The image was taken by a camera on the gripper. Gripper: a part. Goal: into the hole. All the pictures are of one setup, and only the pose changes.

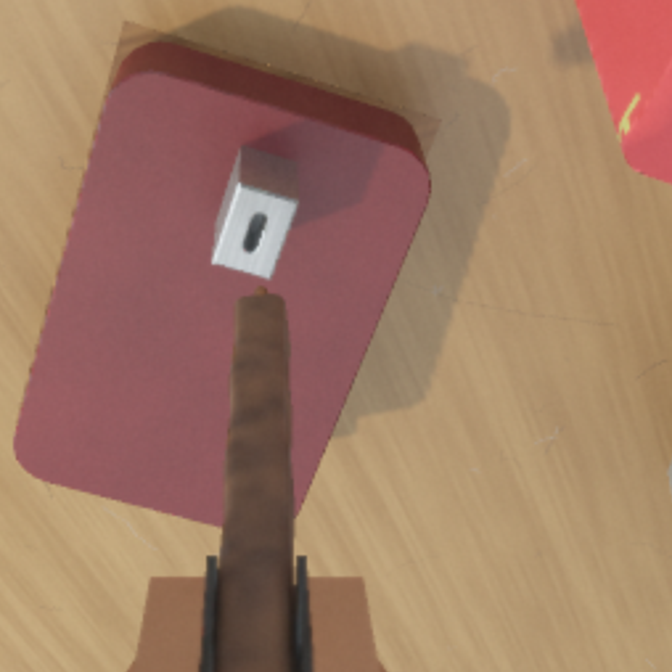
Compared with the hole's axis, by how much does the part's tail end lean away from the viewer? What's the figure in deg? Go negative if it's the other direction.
0
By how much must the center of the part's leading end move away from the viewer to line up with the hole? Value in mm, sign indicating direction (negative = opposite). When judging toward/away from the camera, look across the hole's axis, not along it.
-1.0
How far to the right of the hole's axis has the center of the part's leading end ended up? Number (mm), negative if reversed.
1.2
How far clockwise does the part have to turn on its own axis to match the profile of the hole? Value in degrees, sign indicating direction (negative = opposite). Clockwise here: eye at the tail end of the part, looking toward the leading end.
24
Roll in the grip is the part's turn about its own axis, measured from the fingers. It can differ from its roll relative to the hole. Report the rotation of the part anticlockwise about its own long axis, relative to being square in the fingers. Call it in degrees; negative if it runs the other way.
7
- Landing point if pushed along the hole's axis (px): (263, 240)
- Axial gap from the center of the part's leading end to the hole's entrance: 18.3 mm

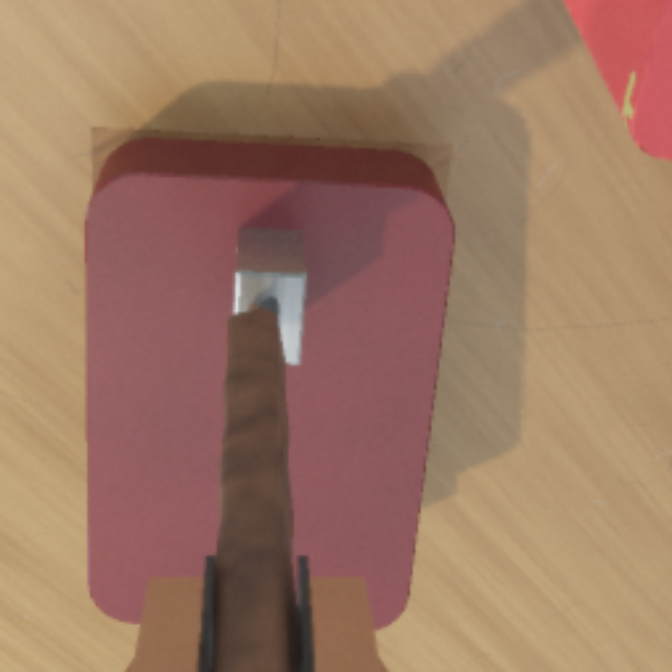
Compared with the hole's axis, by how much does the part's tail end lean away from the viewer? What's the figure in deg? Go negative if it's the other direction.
0
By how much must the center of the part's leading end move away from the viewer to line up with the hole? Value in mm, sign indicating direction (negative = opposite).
0.1
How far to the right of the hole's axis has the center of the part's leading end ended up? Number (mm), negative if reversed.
-1.5
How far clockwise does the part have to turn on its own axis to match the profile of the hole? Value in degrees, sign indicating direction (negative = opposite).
13
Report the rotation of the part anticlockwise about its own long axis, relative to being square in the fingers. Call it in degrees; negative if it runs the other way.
10
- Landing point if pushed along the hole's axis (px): (256, 319)
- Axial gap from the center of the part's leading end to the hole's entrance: 0.1 mm

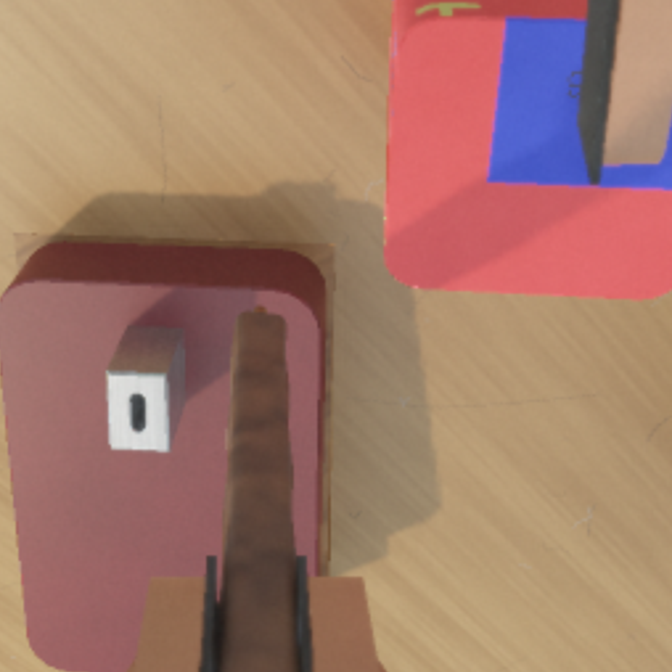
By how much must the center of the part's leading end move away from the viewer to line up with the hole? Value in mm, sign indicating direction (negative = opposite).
24.6
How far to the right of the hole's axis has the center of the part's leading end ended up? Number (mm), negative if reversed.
11.5
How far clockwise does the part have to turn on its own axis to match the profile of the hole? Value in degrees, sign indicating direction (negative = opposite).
-7
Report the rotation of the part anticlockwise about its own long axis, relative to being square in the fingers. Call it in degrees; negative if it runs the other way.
-7
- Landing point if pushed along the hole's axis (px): (266, 288)
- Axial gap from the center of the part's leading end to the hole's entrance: 10.4 mm

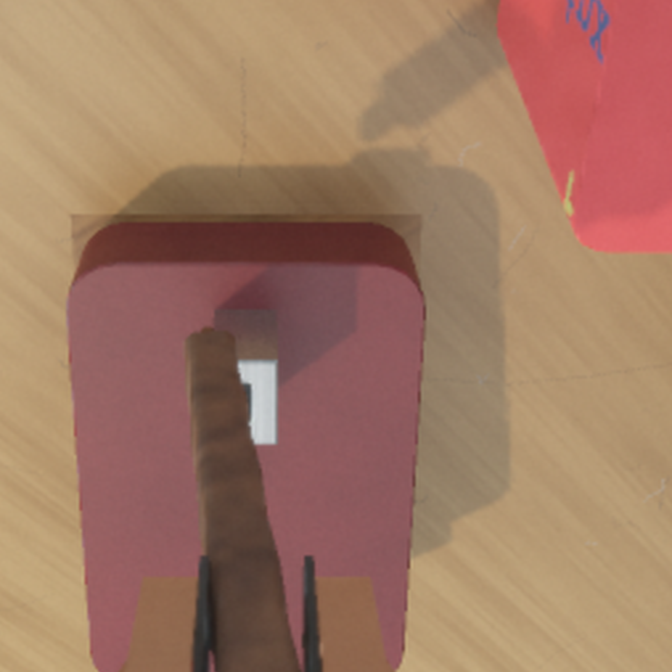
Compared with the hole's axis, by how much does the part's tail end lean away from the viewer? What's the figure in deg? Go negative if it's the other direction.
-4
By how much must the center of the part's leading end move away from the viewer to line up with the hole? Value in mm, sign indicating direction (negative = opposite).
8.7
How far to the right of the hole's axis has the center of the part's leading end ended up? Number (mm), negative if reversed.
-5.1
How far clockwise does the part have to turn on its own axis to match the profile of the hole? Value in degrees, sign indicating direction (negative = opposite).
0
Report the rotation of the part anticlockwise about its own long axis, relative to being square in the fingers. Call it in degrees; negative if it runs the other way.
0
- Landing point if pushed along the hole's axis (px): (207, 342)
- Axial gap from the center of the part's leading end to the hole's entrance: 0.3 mm

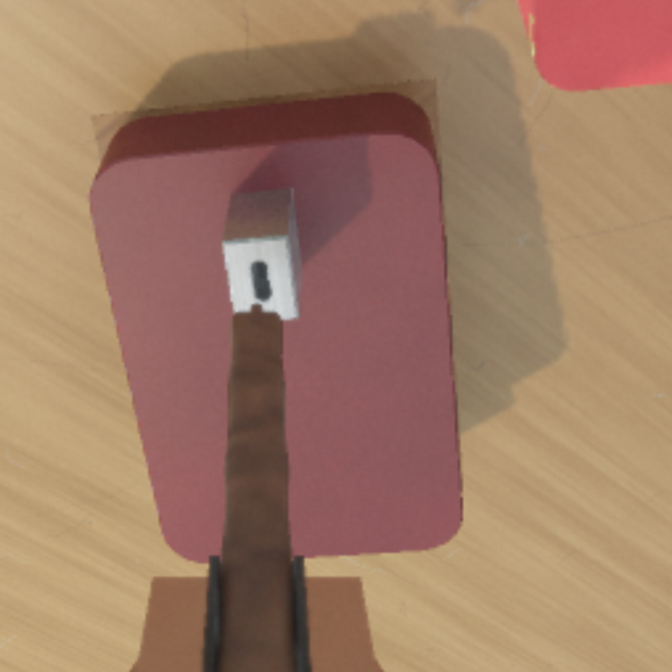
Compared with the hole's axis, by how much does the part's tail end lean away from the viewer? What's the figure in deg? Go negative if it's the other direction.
-5
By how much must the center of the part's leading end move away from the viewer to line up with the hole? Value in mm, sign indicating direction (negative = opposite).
0.0
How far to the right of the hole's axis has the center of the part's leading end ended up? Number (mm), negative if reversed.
0.0
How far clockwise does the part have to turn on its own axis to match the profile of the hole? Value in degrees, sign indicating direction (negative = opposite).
-8
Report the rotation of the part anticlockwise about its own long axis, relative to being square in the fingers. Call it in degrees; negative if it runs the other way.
0
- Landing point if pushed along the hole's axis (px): (261, 281)
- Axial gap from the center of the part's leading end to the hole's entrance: 9.9 mm

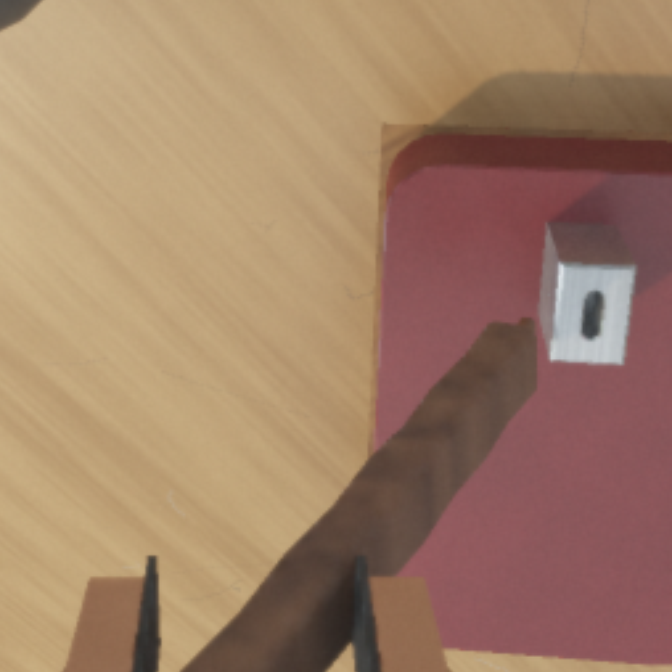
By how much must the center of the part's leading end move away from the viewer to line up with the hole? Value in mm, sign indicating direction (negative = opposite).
-0.1
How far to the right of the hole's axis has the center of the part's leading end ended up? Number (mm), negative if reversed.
-7.6
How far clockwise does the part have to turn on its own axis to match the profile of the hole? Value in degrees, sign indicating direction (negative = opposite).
5
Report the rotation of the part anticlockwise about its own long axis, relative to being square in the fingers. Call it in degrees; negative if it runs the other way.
6
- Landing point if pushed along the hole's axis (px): (529, 333)
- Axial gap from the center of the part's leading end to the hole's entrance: 0.5 mm

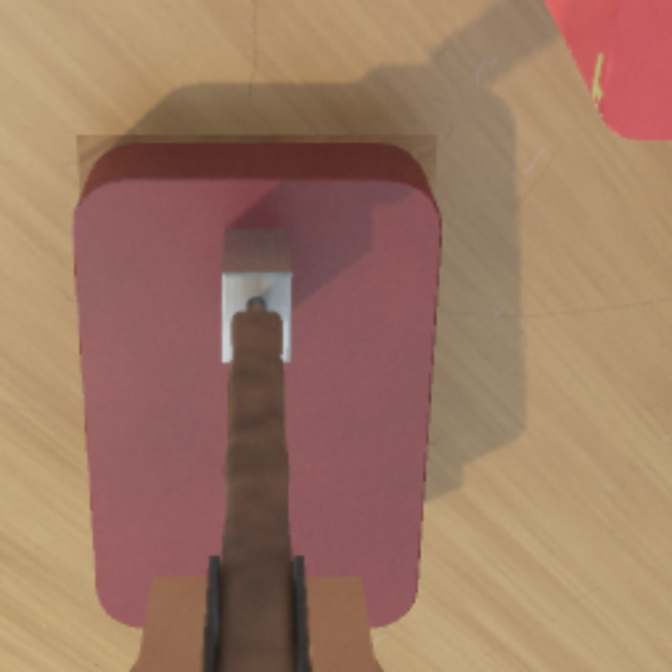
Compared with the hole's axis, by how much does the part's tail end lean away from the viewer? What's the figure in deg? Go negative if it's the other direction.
0
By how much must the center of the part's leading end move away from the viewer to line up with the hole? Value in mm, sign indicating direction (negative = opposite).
0.0
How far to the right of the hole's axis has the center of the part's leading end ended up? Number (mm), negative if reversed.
0.0
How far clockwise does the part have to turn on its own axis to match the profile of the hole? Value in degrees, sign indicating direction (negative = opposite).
0
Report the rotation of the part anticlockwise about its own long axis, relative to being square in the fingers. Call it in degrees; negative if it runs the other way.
0
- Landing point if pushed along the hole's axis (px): (256, 319)
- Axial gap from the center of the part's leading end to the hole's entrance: 0.1 mm

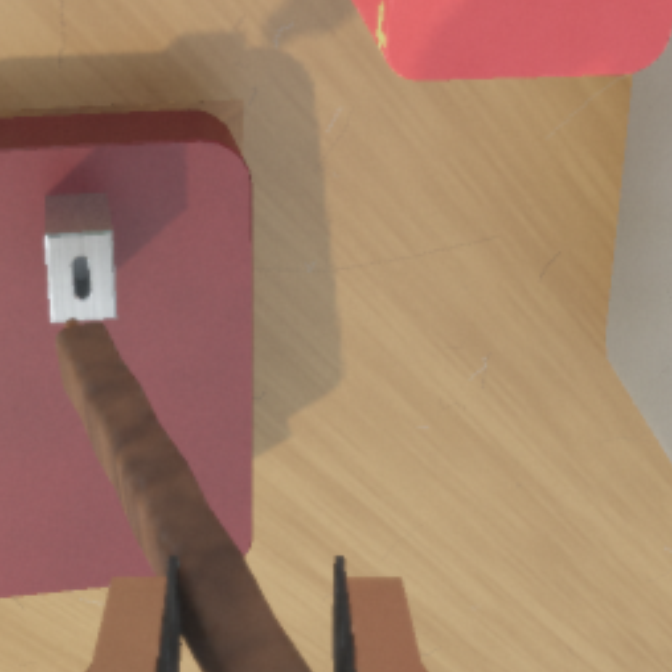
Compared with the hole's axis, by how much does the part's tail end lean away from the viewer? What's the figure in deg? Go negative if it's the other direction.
0
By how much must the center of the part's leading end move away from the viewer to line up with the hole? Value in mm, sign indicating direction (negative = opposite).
-2.6
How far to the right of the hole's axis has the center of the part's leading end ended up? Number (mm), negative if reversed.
-1.6
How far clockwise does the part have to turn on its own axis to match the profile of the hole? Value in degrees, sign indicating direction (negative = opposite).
5
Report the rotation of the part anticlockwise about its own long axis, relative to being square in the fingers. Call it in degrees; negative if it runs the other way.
5
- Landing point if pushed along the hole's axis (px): (70, 297)
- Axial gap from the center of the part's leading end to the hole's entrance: 11.3 mm
